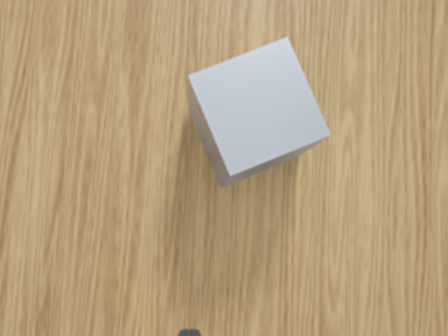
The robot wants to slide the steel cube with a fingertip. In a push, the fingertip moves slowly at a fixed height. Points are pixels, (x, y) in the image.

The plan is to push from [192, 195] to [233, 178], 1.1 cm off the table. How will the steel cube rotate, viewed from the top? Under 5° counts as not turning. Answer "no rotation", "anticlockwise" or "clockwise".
anticlockwise

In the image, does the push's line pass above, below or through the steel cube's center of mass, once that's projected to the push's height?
Below it

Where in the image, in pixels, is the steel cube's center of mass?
[250, 120]

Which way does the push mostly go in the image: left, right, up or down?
right
